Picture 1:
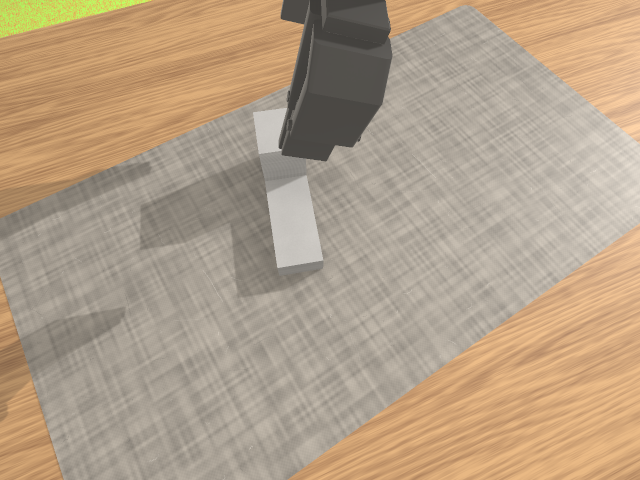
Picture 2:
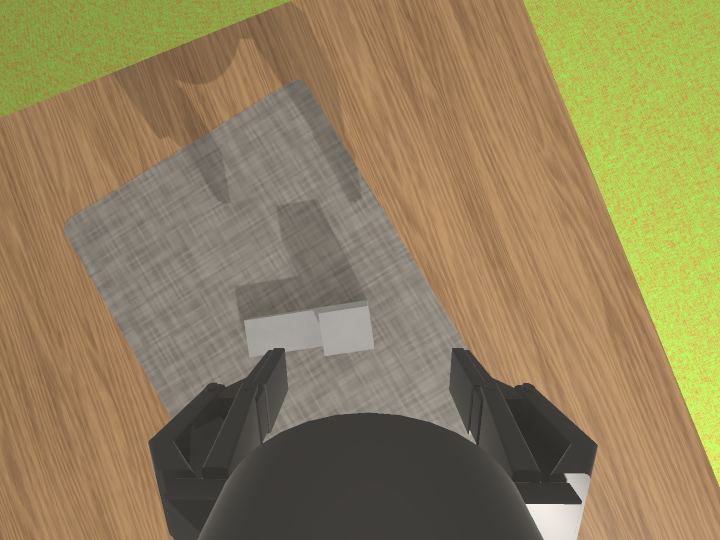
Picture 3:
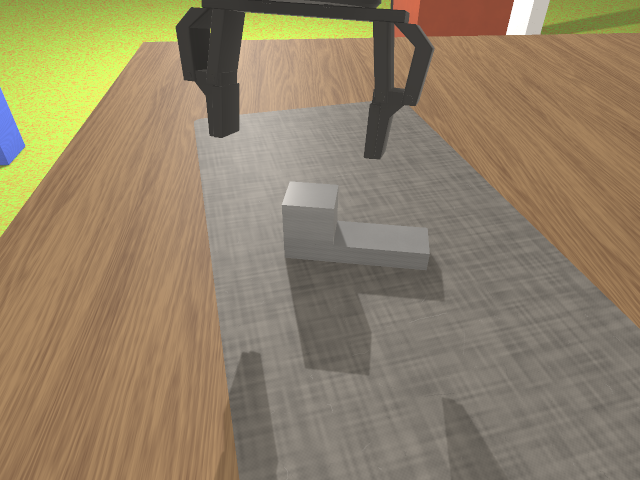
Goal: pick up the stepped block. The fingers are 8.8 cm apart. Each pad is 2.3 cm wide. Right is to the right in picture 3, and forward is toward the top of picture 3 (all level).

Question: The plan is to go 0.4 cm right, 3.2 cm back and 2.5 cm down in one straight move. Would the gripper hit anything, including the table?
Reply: No.
